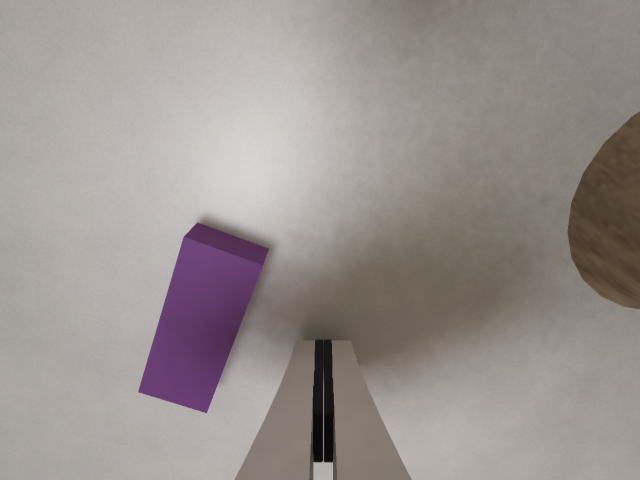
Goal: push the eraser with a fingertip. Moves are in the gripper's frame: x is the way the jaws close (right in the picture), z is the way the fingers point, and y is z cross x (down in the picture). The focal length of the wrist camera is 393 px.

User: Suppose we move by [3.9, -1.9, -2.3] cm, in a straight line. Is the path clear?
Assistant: Yes.
